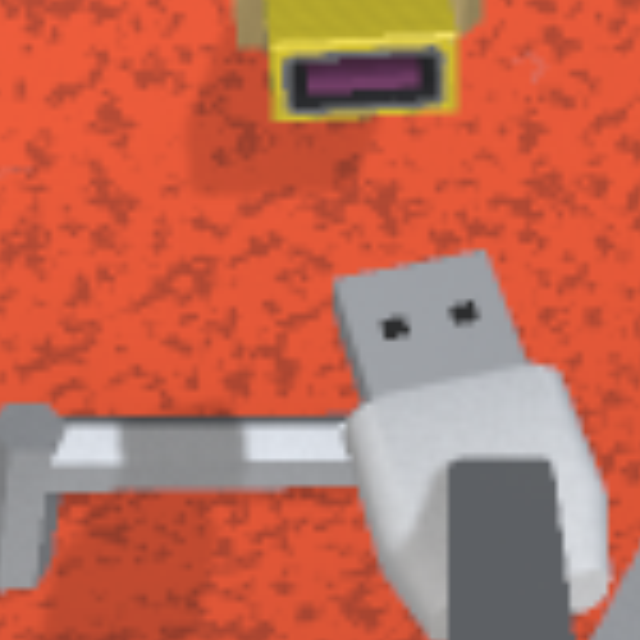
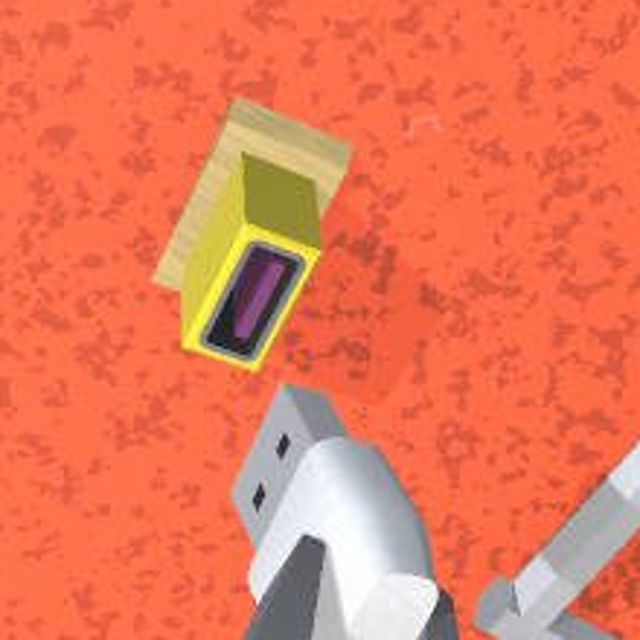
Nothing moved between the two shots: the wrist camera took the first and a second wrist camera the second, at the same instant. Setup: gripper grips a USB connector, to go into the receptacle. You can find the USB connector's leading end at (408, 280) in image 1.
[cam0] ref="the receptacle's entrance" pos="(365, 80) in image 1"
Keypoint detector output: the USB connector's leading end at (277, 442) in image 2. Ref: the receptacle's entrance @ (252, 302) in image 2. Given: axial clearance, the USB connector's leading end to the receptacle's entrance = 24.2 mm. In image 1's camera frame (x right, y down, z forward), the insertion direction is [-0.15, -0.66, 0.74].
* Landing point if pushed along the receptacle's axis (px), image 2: (267, 297)
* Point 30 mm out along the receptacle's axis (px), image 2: (262, 489)
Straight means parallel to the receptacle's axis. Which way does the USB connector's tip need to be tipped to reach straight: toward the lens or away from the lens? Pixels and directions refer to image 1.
Away from the lens, by 11°.
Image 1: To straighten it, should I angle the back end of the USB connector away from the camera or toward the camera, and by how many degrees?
Toward the camera, 11 degrees
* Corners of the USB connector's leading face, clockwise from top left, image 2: (280, 380), (326, 391), (273, 502), (228, 493)
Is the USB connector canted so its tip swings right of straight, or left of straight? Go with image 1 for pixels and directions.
Left
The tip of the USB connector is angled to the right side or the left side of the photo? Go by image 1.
It is angled to the left side.
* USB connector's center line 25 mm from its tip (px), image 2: (362, 611)
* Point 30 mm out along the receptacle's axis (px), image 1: (401, 322)
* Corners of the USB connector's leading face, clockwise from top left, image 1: (332, 276), (485, 246), (482, 283), (332, 313)
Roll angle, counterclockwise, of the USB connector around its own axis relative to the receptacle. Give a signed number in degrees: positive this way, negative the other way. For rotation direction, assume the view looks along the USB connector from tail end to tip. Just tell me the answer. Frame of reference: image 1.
0
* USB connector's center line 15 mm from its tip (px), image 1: (463, 439)
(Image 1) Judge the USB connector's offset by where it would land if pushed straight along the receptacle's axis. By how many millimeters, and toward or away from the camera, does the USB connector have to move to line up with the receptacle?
1.3 mm toward the camera.
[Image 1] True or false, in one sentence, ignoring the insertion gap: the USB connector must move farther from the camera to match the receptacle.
False, it must not move farther from the camera.
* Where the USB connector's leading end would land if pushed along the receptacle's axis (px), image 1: (378, 90)
